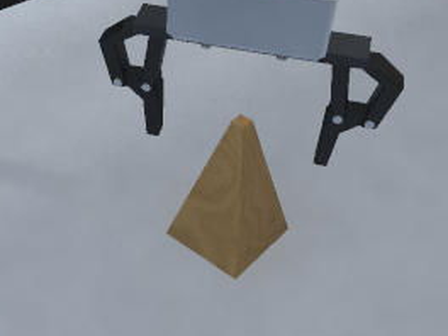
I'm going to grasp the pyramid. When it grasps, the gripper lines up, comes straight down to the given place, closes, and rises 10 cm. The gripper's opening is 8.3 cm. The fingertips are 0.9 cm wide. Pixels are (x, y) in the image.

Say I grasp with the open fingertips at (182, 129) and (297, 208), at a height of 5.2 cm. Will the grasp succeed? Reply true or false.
true
